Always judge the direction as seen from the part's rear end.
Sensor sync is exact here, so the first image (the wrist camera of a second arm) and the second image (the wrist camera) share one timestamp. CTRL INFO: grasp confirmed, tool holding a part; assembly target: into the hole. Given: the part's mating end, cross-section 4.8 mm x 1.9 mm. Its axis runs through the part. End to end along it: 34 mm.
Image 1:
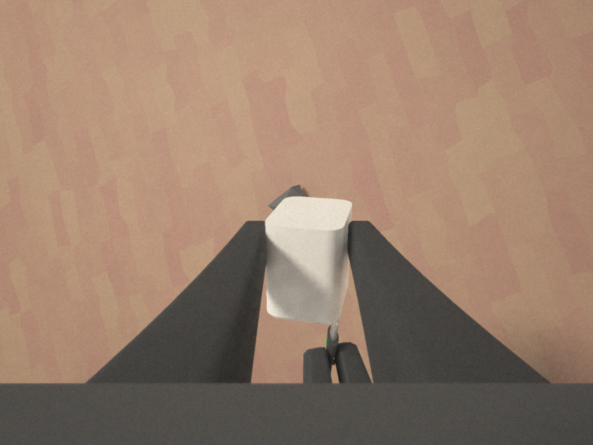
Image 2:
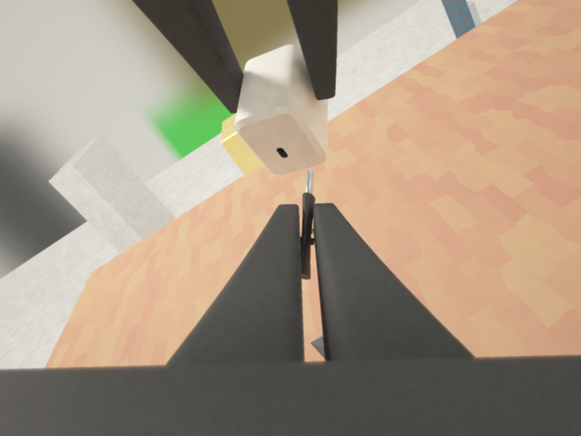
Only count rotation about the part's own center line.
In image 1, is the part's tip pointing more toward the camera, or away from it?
toward
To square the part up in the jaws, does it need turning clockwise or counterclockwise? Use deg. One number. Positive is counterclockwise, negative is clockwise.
-10
